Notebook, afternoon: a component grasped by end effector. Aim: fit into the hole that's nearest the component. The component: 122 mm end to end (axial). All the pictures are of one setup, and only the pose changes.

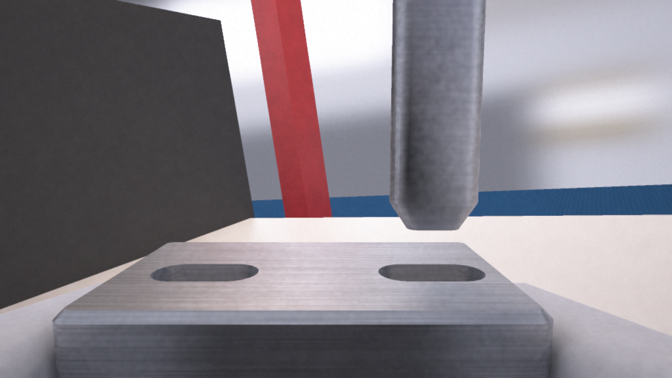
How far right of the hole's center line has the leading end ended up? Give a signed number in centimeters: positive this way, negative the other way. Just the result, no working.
0.0

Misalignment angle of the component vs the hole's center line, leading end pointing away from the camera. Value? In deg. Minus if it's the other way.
0

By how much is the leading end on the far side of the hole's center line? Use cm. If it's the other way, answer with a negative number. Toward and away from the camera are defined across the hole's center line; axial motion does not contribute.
0.0

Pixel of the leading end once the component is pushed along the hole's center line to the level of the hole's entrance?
(431, 272)

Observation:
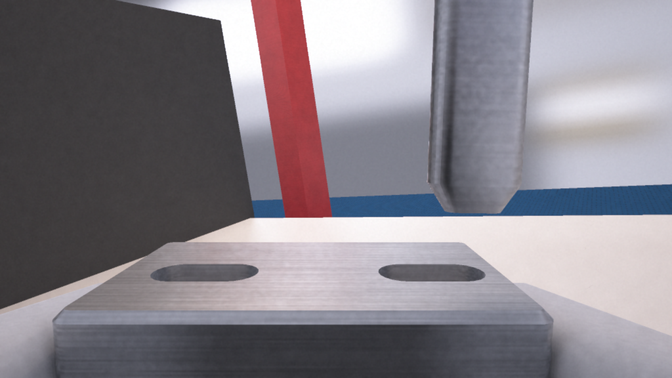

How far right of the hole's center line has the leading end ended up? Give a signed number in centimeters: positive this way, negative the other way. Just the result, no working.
+0.6

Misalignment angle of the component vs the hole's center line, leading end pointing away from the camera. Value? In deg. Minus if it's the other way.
-1

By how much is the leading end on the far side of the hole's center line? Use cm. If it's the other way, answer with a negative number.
-0.2

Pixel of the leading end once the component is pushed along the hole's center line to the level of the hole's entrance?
(469, 280)
